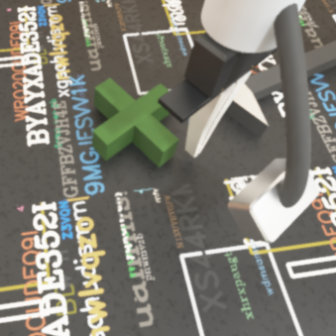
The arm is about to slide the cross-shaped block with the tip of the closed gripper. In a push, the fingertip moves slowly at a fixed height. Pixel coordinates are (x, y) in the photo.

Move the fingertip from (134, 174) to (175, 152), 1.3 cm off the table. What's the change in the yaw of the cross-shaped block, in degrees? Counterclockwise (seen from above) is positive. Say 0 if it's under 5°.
21
